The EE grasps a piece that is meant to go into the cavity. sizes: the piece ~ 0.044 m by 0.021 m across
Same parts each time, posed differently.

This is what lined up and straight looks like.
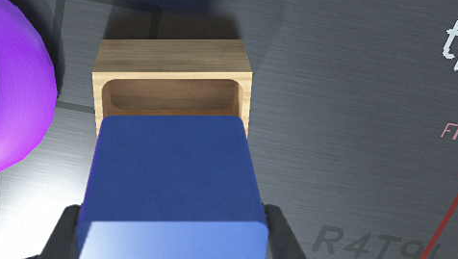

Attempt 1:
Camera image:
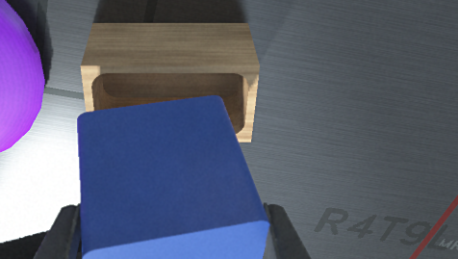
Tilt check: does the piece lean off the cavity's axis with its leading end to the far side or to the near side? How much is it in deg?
5.6° to the near side

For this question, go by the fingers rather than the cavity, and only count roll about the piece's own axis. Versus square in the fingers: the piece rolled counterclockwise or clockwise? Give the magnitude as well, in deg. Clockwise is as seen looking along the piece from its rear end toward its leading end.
0.6° clockwise

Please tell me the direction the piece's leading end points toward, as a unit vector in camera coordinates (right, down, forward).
[-0.19, -0.59, 0.79]

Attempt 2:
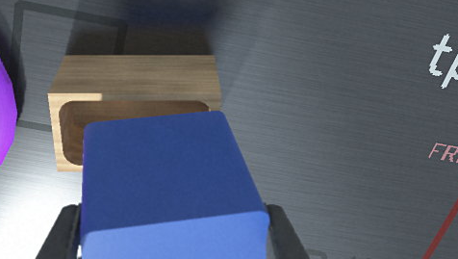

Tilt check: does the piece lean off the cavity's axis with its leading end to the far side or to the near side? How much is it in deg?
0.8° to the far side

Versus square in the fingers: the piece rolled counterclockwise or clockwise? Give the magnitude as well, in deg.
0.7° counterclockwise

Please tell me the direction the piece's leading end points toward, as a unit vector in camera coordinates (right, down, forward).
[-0.15, -0.40, 0.90]

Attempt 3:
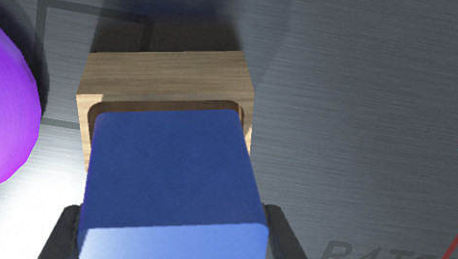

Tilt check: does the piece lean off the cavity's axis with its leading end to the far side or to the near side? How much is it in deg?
1.4° to the near side

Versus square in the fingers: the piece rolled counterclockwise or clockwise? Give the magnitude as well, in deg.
0.0°

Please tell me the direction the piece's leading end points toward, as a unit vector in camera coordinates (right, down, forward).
[-0.04, -0.47, 0.88]

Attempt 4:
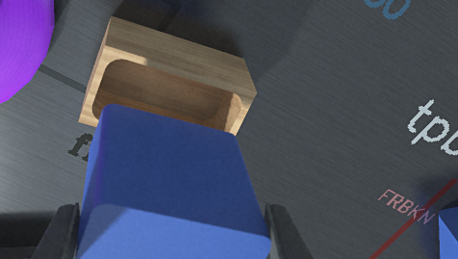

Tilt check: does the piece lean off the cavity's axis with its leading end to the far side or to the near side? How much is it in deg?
0.8° to the far side

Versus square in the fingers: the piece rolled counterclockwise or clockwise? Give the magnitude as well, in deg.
19.0° clockwise

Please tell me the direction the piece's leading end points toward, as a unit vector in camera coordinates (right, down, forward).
[-0.08, -0.38, 0.92]
